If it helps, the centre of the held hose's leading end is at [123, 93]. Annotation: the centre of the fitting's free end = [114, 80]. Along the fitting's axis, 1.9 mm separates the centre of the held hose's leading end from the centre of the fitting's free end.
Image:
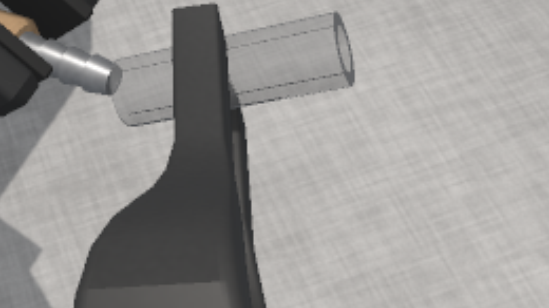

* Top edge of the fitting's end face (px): [119, 65]
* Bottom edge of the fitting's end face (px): [108, 95]
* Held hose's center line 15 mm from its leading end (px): [246, 68]
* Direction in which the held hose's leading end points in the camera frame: [-0.88, 0.20, 0.44]
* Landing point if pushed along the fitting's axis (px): [109, 88]
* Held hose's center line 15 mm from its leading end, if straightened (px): [239, 134]
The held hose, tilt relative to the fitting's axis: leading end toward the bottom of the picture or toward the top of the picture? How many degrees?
28 deg down
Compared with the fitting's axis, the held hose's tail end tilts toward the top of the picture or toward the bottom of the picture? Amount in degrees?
28 deg up
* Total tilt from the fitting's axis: 28 deg
